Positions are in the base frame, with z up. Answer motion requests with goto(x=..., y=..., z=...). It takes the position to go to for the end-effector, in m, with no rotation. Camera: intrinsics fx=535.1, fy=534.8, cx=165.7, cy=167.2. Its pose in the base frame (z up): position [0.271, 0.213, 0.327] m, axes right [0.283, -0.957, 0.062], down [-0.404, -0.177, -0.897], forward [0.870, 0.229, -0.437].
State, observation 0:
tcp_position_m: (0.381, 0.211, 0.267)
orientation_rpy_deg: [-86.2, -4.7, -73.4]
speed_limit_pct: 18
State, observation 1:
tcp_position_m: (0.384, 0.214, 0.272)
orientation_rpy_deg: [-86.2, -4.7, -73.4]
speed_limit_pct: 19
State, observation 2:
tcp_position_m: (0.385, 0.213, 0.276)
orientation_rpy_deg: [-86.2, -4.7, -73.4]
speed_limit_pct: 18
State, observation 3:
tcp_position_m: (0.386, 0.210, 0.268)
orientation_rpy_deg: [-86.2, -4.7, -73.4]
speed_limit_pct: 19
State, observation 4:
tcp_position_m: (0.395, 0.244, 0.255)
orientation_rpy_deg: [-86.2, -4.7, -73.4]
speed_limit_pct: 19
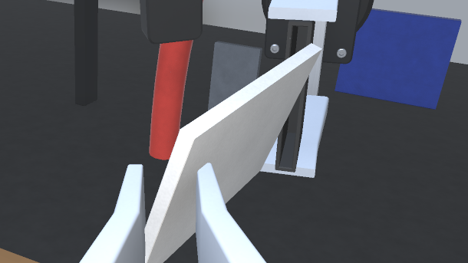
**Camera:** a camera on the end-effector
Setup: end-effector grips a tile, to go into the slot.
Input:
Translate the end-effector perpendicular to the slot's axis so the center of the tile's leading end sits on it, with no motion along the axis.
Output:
goto(x=0.395, y=0.242, z=0.258)
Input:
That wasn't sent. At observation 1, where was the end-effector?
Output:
(0.384, 0.214, 0.272)
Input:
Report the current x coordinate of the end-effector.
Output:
0.395 m
